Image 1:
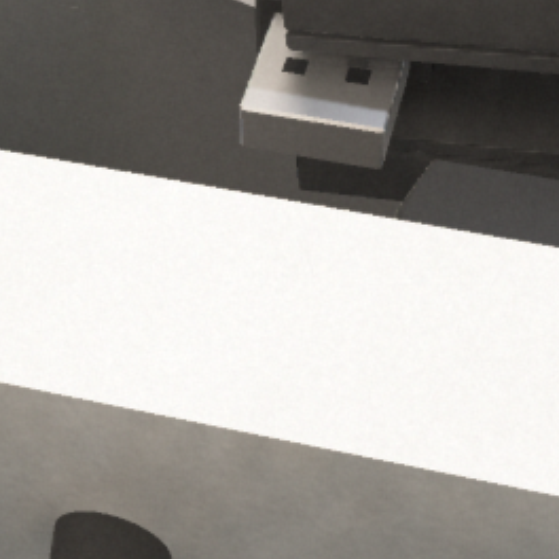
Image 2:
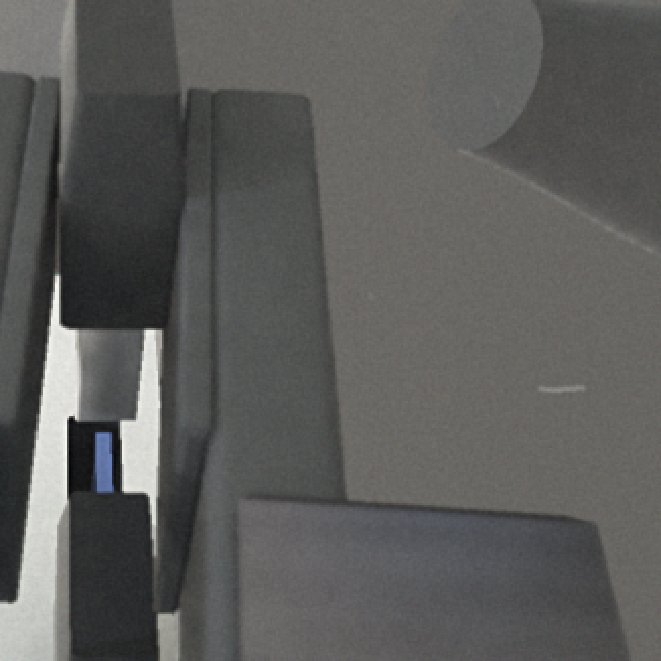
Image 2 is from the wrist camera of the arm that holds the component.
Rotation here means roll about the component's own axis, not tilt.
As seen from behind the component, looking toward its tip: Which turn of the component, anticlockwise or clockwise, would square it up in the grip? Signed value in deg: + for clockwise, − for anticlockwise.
5
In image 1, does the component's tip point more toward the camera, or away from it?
Toward
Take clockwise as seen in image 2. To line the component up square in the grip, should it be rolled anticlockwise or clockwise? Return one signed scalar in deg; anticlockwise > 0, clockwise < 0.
-5
